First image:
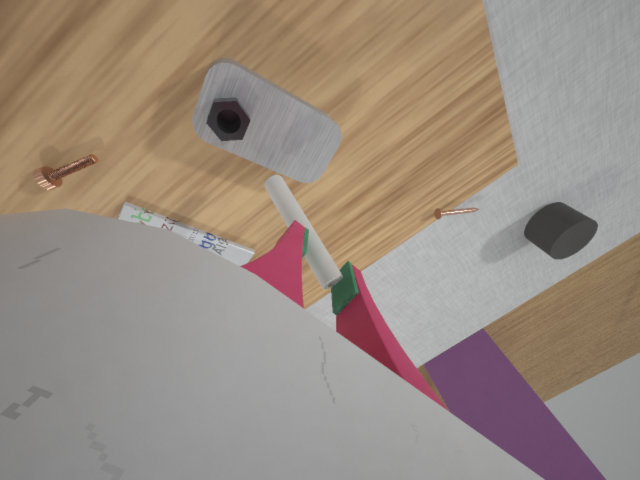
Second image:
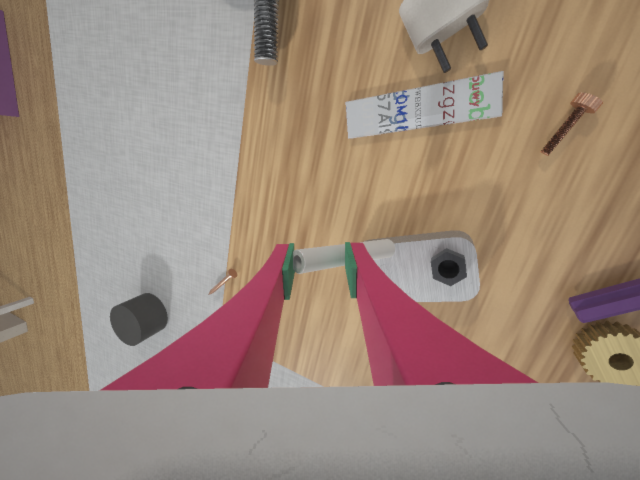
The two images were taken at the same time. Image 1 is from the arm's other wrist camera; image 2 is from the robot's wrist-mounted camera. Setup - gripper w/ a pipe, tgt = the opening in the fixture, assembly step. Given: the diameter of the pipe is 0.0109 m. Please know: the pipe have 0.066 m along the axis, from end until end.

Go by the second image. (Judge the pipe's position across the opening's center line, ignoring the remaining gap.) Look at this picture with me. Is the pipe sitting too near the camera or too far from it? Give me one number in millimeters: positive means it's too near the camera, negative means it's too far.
+5 mm
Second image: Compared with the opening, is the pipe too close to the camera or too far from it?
Too close
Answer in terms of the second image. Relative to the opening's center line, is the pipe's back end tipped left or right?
left
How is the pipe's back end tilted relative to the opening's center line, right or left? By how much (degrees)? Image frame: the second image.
left, 28°
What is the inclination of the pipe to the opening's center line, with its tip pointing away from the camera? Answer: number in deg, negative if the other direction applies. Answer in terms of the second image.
1
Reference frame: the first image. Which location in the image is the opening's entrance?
(228, 121)
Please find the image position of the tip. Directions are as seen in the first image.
(273, 182)
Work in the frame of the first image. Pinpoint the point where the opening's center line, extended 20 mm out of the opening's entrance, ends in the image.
(228, 134)
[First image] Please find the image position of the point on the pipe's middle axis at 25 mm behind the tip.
(293, 216)
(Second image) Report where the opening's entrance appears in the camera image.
(448, 269)
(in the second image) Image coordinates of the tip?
(387, 248)
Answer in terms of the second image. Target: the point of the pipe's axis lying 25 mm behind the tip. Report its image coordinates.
(358, 252)
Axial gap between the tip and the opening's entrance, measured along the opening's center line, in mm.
8 mm
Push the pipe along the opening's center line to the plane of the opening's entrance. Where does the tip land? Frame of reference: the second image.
(389, 245)
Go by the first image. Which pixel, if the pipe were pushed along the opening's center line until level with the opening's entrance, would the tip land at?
(271, 176)
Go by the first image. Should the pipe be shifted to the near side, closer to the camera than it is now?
Yes
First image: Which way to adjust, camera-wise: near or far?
Near.
